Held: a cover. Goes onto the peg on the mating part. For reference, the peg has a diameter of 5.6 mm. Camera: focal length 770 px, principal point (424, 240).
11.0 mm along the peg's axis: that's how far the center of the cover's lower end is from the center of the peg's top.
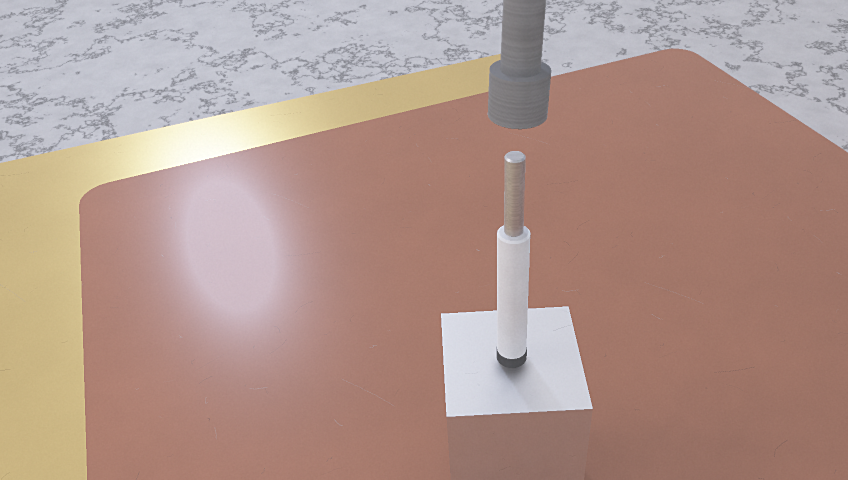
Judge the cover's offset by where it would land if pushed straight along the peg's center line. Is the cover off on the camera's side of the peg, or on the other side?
the other side
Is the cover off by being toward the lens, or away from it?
Away from the lens, 2 mm.
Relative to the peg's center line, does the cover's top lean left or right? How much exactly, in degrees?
2° right
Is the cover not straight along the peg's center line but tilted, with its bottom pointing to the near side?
Yes
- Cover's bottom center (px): (517, 116)
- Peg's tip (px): (515, 155)
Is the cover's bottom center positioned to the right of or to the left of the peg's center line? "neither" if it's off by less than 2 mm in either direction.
neither
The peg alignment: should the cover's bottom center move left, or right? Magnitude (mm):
0 mm
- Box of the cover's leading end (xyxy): [487, 103, 547, 129]
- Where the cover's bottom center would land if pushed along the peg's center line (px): (516, 151)
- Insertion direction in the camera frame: [0.06, 0.77, 0.63]
